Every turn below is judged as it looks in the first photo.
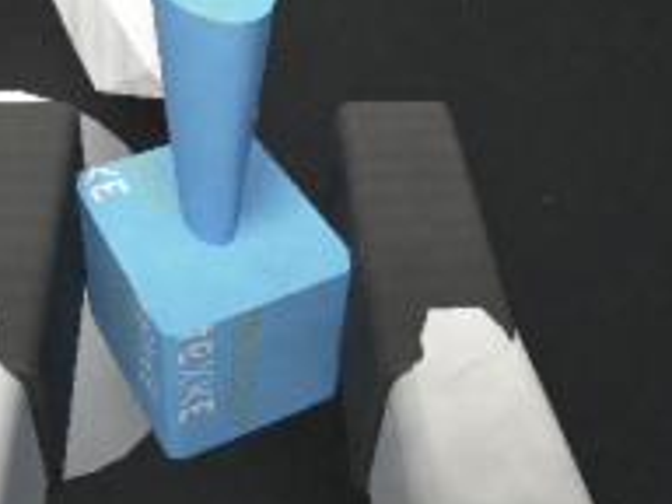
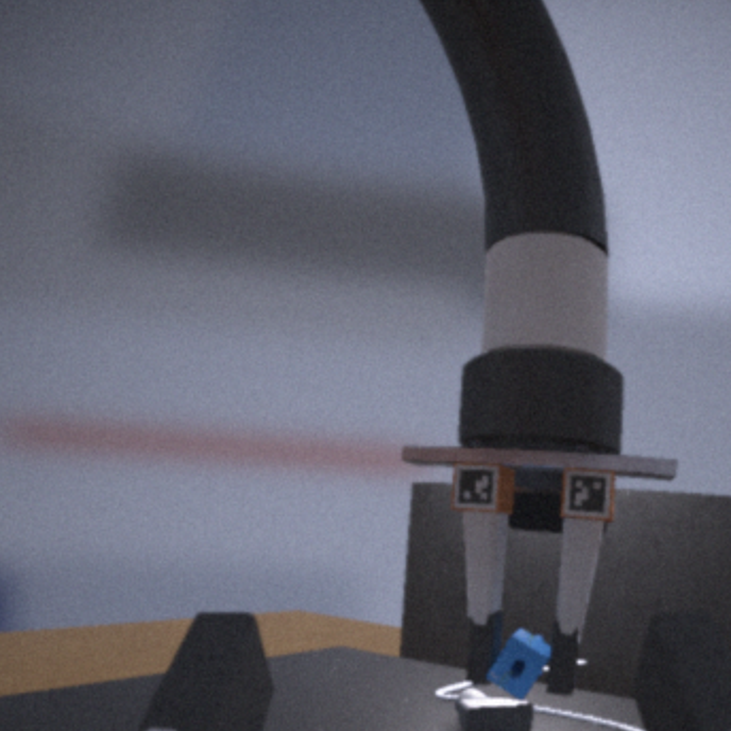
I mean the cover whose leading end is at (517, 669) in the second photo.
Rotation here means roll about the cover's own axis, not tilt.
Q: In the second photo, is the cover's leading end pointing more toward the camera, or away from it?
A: Toward
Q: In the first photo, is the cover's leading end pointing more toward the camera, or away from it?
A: Away
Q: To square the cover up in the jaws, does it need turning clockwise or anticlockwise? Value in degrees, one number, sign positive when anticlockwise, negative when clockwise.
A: -26
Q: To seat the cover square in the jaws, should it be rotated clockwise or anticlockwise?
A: Clockwise
